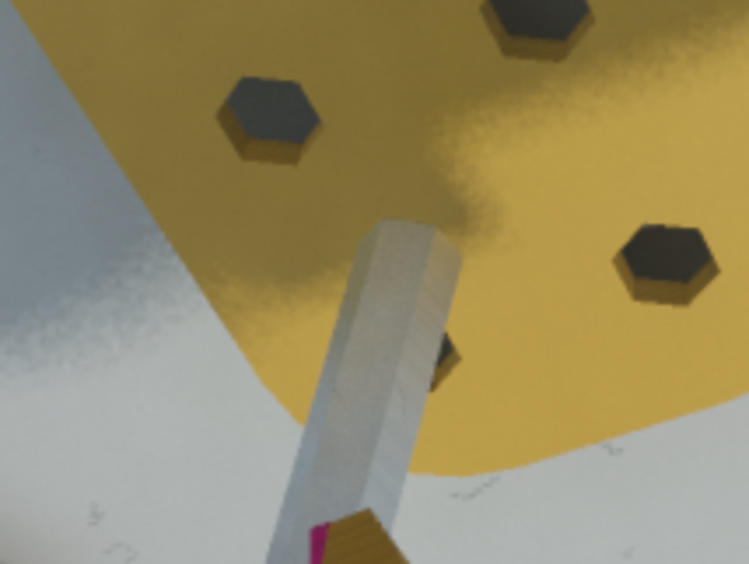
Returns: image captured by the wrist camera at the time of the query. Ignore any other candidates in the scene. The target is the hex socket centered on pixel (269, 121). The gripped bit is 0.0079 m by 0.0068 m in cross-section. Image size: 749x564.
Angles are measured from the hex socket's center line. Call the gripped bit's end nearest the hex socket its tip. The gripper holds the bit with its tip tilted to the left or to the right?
The tip is tilted to the right.
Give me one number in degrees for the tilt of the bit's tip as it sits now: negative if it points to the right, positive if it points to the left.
-2°
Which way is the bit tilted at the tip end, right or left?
Right
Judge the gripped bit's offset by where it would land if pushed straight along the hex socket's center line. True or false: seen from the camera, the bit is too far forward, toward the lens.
False
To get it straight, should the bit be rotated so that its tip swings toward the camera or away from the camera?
Away from the camera
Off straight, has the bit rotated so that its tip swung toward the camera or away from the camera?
Toward the camera
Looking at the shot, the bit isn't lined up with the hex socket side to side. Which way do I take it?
Left
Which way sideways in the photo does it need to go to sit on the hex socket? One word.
left
